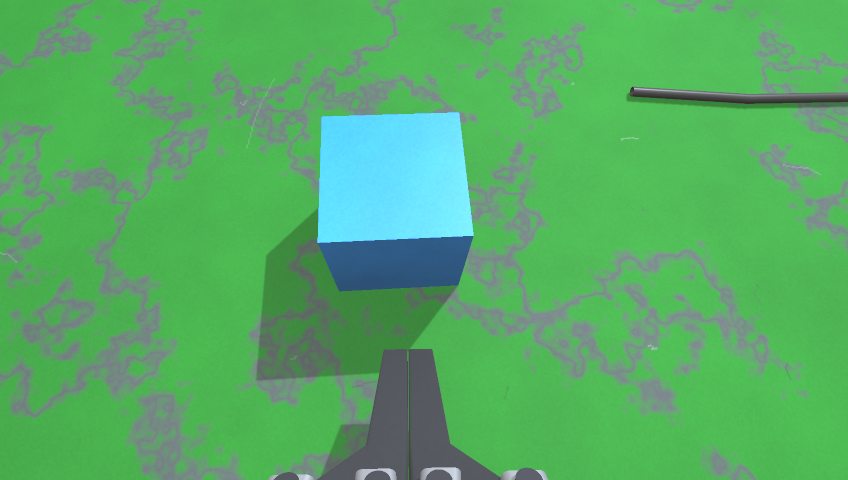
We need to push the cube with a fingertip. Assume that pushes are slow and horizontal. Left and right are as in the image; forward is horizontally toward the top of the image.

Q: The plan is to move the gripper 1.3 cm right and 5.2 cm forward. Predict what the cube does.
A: It slides, and turns counterclockwise by about 45° (seen from above).

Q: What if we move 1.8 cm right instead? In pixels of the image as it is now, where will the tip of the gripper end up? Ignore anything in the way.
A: (479, 385)
